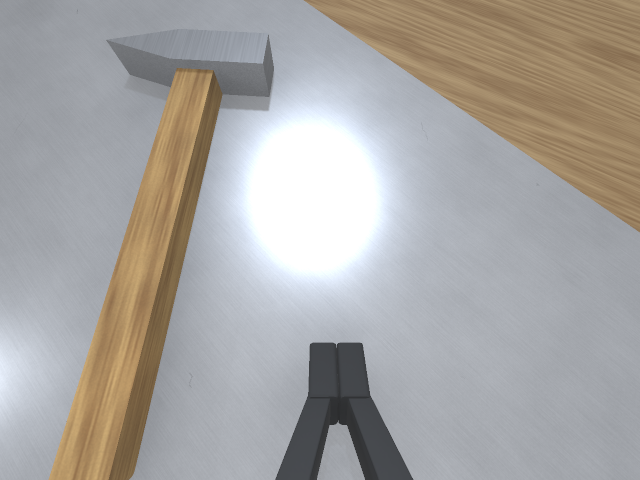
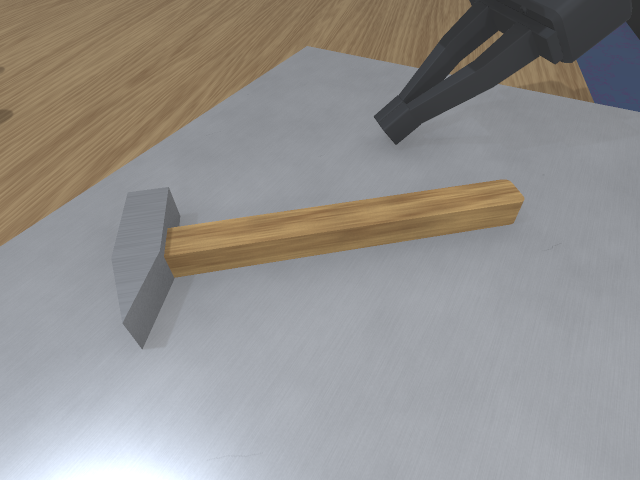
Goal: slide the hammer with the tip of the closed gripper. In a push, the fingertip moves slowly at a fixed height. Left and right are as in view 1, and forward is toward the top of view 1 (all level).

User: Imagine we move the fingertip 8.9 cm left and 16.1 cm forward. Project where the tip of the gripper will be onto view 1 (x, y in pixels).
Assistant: (182, 67)

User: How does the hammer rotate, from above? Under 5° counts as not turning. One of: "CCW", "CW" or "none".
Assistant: CW
